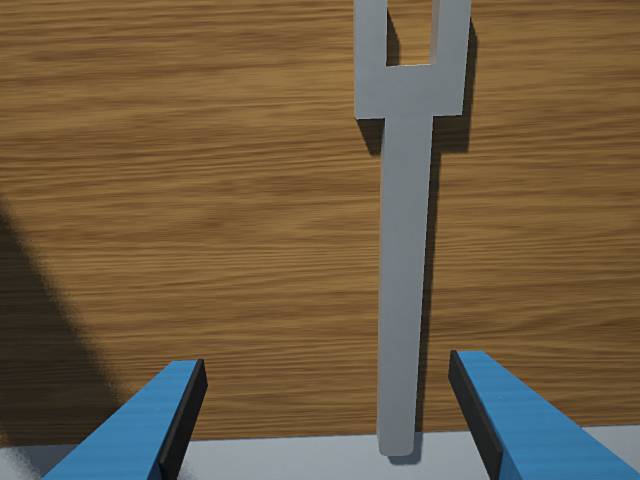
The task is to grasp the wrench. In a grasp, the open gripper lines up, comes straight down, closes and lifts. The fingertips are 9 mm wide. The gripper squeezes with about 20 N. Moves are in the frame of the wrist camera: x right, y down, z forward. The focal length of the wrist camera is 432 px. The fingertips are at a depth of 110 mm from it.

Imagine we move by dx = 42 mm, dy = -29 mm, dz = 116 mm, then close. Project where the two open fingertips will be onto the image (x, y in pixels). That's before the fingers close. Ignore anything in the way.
(343, 249) and (461, 244)

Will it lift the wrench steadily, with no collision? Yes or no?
Yes
